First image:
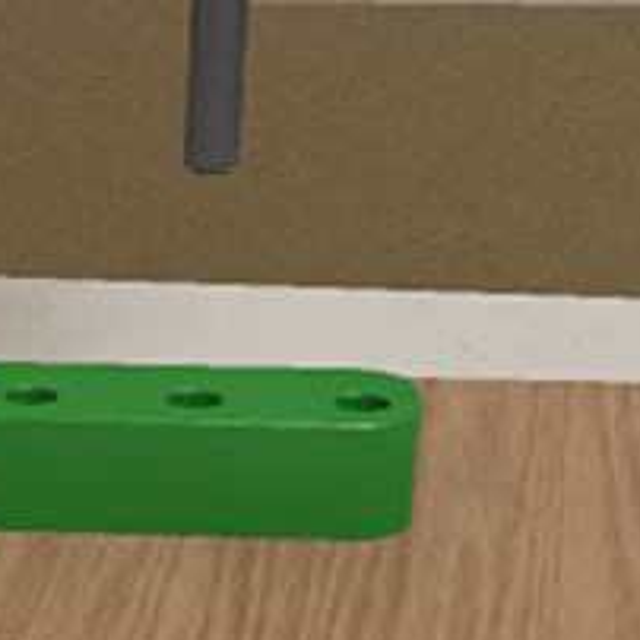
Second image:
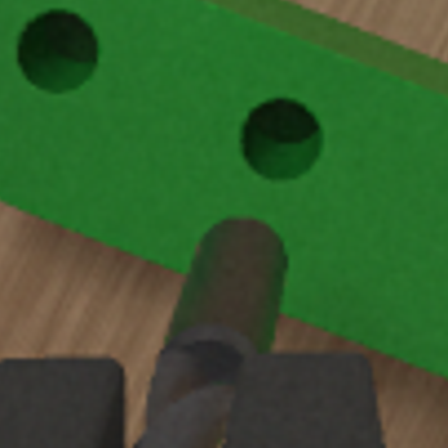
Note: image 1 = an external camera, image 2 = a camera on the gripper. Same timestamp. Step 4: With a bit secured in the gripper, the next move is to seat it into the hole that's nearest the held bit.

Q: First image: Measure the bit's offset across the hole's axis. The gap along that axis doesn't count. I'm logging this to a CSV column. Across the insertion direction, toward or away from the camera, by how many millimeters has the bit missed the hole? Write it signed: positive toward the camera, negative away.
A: -3
